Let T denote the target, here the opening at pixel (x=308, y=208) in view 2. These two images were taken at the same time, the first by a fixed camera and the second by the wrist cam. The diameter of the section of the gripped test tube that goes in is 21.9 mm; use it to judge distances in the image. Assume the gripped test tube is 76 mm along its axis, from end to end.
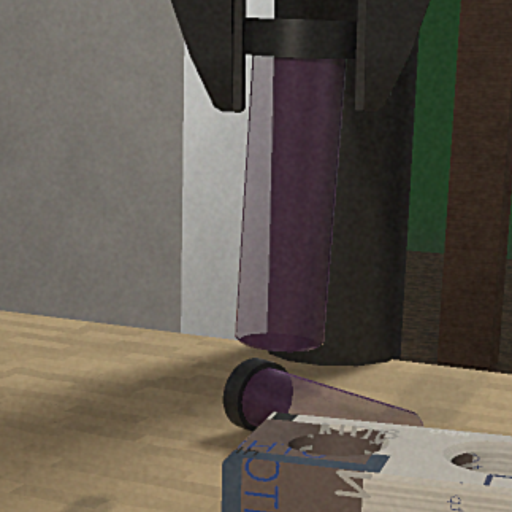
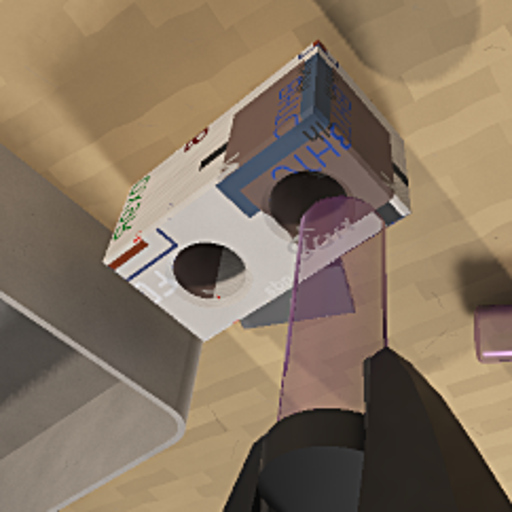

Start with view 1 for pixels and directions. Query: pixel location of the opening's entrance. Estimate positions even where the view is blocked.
(334, 439)

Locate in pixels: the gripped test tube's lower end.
(278, 342)

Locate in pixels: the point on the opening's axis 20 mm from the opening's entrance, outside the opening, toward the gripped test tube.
(337, 361)

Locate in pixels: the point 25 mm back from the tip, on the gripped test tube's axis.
(286, 241)

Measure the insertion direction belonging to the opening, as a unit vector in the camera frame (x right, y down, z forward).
[0.00, 0.96, 0.28]

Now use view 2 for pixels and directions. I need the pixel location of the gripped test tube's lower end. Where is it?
(342, 229)

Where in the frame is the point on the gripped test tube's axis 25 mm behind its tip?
(339, 296)

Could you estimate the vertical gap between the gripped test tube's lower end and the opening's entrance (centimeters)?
2.41

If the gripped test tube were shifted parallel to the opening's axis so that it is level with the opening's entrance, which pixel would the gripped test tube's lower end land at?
(343, 177)

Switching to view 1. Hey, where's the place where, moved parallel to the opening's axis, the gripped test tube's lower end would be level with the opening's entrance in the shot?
(275, 435)

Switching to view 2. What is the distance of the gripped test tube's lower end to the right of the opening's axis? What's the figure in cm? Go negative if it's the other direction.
0.95

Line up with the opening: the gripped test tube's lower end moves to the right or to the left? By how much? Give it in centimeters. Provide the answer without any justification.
0.95 cm left

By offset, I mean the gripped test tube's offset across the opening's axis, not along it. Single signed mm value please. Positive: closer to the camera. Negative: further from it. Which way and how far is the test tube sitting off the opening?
11.1

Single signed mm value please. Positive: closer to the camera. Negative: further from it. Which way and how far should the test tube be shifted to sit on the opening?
-11.1

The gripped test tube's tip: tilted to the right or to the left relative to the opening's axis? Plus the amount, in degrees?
1° right

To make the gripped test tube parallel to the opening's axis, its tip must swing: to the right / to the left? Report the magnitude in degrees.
1° left

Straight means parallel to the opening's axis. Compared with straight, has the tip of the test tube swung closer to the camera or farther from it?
closer

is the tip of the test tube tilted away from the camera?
no

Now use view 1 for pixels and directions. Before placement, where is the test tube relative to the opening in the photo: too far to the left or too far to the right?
It's too far to the left.

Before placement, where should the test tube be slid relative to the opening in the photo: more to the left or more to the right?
It should be slid more to the right.
